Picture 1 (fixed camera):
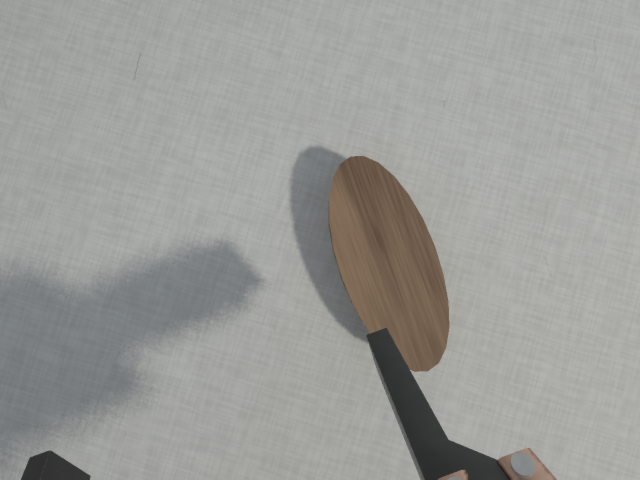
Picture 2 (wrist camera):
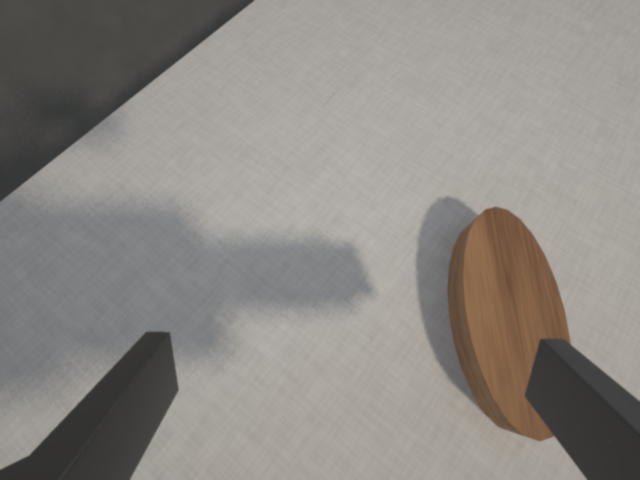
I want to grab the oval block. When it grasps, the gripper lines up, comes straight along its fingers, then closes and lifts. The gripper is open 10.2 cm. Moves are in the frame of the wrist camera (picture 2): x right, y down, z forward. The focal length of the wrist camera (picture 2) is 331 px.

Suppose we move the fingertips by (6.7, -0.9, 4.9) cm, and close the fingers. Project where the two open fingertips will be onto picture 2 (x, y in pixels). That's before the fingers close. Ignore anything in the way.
(378, 300) and (614, 304)

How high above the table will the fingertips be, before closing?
1.6 cm

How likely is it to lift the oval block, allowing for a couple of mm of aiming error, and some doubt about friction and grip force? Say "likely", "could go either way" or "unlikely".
likely
